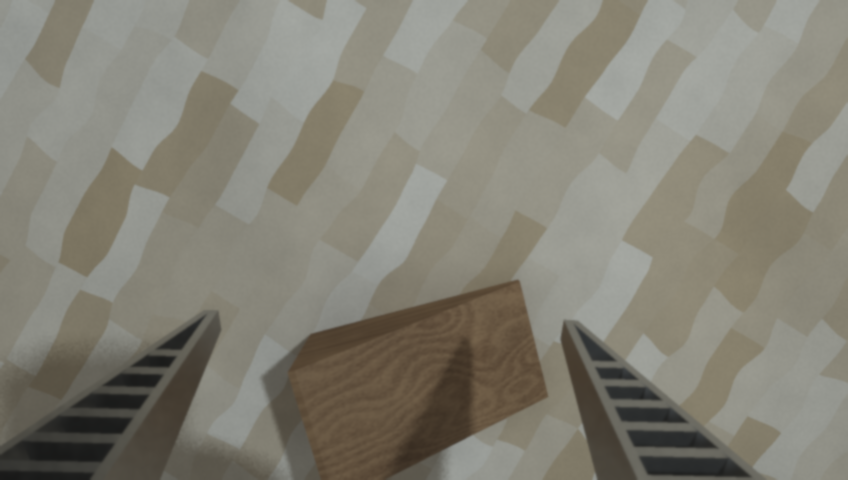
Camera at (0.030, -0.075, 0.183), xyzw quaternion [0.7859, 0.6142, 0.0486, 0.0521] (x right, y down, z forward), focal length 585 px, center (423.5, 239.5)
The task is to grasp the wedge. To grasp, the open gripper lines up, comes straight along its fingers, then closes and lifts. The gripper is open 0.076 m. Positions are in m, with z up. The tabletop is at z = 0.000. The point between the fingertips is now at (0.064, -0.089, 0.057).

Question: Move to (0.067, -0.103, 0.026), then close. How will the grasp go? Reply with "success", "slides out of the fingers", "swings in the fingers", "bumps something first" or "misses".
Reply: misses

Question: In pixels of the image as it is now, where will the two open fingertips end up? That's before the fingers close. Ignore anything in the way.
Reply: (213, 309) and (489, 317)

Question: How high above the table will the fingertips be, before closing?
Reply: 0.026 m
